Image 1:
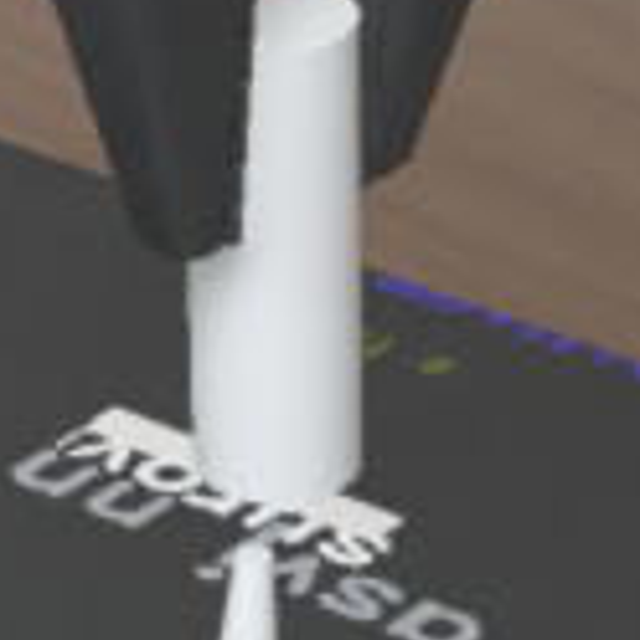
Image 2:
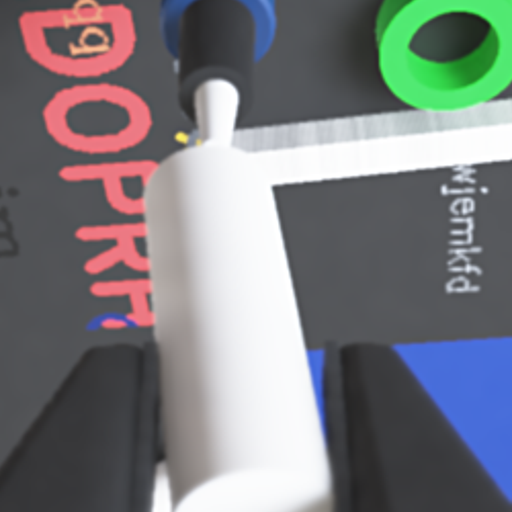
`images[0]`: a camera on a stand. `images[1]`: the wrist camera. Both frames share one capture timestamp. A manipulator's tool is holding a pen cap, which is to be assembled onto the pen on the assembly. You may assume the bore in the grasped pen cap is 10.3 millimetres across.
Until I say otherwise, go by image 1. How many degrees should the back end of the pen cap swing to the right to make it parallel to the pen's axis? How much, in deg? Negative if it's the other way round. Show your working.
Leading end at (277, 461)
30 mm back along its center line: (271, 136)
If it were straight, that would be at (300, 122)
The difference has a component of 27.9 px to the left
At about 13.06 px/mm, that's 27.9 / 13.06 = 2.1 mm
Its back end leans asin(2.1 / 30) = 4° that way, so its leading end points to the right
Final answer: 4
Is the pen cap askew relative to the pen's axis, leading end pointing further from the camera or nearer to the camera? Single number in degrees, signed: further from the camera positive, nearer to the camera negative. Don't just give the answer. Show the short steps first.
Leading end at (277, 461)
30 mm back along its center line: (271, 136)
If it were straight, that would be at (300, 122)
The difference has a component of 13.8 px nearer to the camera
At about 5.25 px/mm, that's 13.8 / 5.25 = 2.6 mm
Its back end leans asin(2.6 / 30) = 5° that way, so its leading end points further from the camera
Final answer: 5
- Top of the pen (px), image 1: (254, 554)
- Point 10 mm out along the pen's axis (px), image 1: (261, 446)
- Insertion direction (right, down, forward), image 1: [-0.01, 0.92, 0.39]
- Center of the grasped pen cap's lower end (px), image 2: (206, 194)
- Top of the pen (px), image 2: (214, 151)
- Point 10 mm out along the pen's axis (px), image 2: (213, 209)
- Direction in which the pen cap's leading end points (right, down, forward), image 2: [-0.13, -0.71, 0.70]
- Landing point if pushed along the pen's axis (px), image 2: (208, 142)
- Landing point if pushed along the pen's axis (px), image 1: (271, 556)
